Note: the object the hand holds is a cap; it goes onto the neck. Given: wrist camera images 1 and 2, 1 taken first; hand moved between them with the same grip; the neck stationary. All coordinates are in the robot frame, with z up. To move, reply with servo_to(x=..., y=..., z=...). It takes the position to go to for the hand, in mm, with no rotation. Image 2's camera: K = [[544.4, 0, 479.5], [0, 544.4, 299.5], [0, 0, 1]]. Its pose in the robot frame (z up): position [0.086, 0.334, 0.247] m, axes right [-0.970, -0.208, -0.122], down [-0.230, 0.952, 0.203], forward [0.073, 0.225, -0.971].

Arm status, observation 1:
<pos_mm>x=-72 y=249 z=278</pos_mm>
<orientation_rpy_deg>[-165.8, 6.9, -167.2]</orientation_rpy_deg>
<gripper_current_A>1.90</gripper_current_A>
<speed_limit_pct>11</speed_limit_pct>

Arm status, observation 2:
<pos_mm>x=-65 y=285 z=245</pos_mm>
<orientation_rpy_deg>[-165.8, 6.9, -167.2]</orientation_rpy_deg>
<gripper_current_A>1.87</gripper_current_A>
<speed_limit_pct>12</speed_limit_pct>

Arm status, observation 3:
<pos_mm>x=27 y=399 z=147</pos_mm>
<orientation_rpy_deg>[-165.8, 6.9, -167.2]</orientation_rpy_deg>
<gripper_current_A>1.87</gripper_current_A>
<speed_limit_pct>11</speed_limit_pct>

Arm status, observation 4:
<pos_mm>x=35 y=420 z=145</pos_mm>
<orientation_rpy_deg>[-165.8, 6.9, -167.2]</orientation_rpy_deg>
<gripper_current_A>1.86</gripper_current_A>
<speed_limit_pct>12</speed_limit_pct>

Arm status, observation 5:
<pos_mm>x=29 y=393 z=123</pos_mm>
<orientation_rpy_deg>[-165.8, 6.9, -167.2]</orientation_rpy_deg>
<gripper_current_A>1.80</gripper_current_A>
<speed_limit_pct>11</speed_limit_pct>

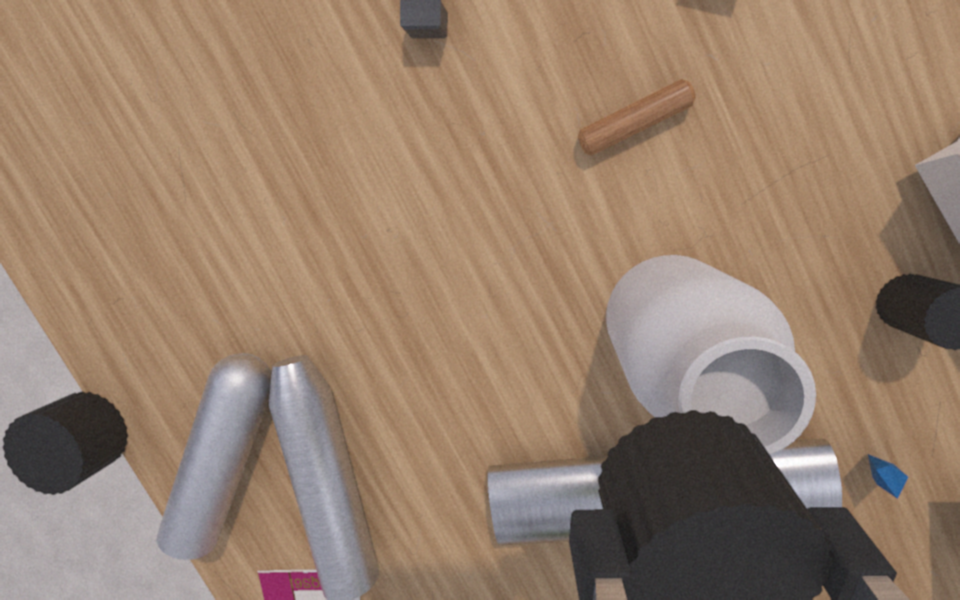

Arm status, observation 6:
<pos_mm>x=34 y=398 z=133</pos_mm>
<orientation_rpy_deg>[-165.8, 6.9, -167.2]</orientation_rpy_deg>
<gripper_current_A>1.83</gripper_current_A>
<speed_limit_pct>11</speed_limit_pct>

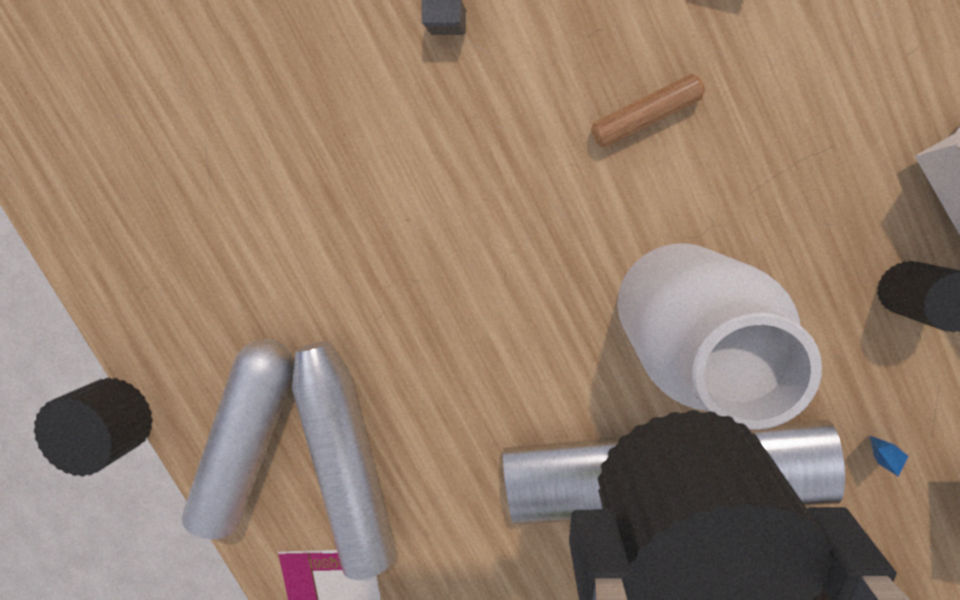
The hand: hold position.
servo_to(x=34, y=398, z=133)
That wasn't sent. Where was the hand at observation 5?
x=29 y=393 z=123
